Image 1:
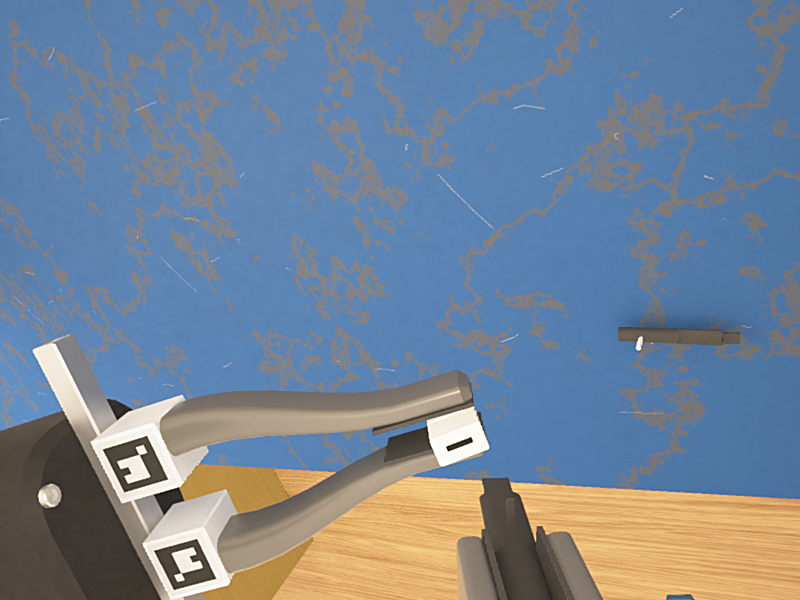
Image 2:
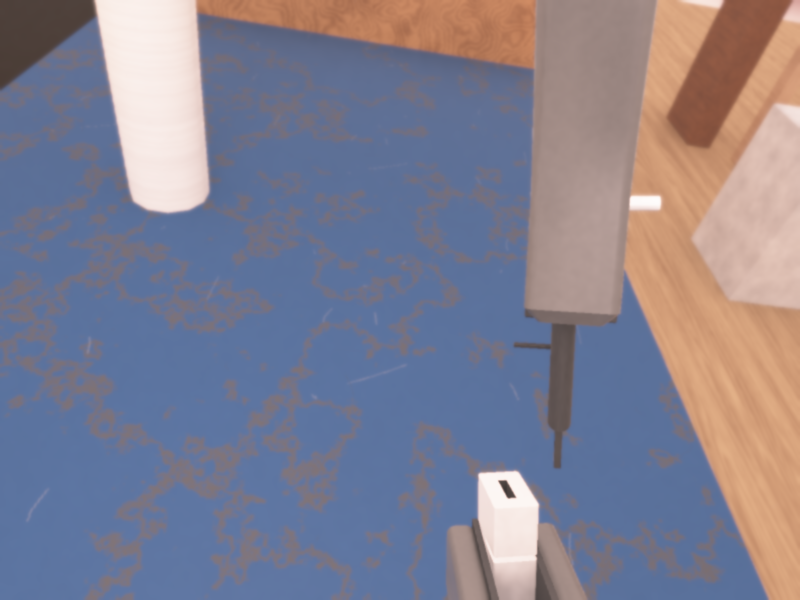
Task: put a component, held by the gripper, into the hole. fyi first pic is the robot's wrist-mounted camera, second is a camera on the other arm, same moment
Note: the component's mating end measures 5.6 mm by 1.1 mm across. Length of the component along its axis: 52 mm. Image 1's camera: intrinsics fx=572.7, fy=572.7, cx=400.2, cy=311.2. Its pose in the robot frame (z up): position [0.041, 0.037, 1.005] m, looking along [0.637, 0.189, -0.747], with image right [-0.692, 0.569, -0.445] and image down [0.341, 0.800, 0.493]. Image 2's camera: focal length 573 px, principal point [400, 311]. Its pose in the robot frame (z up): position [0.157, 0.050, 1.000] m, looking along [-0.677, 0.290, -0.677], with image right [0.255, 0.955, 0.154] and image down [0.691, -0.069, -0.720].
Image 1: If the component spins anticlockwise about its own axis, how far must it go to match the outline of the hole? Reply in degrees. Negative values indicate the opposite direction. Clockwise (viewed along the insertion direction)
+20

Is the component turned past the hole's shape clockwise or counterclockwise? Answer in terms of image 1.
clockwise

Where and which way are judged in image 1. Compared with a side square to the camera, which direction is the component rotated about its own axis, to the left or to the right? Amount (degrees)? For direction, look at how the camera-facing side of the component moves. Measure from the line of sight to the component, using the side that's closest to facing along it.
Right, 13 deg

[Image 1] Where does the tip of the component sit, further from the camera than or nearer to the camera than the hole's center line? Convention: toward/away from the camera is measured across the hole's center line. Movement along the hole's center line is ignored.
Further

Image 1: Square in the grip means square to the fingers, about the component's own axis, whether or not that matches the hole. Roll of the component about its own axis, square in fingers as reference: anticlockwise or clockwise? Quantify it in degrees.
0 deg
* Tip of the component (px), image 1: [495, 480]
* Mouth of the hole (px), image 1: [459, 444]
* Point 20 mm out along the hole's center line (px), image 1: [472, 494]
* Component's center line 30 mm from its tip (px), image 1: [520, 576]
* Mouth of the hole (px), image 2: [506, 488]
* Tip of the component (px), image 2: [557, 460]
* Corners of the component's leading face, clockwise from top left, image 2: [553, 452], [560, 453], [560, 469], [553, 468]
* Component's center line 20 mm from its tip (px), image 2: [562, 343]
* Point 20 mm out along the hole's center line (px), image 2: [509, 365]
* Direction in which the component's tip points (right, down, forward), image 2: [0.02, 0.97, 0.23]
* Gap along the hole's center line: 2 mm
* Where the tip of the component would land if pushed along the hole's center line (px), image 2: [556, 473]
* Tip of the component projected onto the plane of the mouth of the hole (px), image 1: [493, 474]
